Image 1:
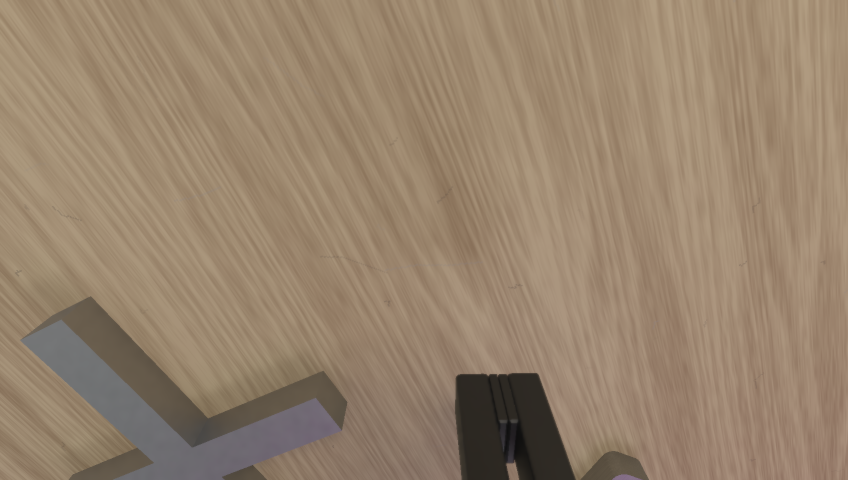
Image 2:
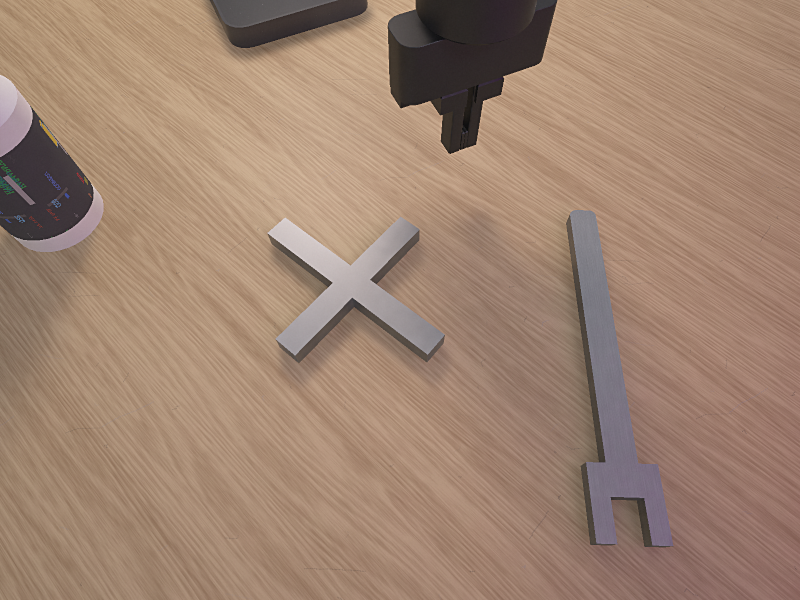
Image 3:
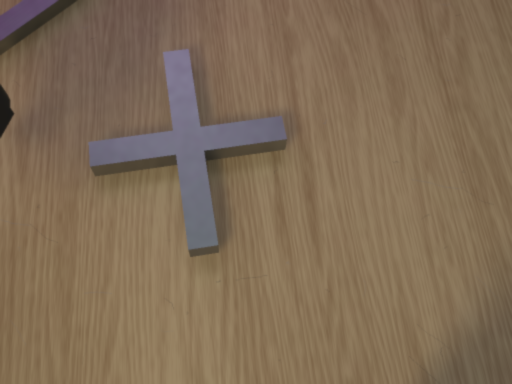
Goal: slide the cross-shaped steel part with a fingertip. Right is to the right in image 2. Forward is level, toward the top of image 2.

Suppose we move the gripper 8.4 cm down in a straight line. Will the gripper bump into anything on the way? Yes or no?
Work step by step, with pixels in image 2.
Path of the gripper's tip: [458, 142] to [450, 213]
Height above the table: 3.9 cm to -4.4 cm
After 4.0 cm, a finger hits the table at [452, 172].
Answer: Yes
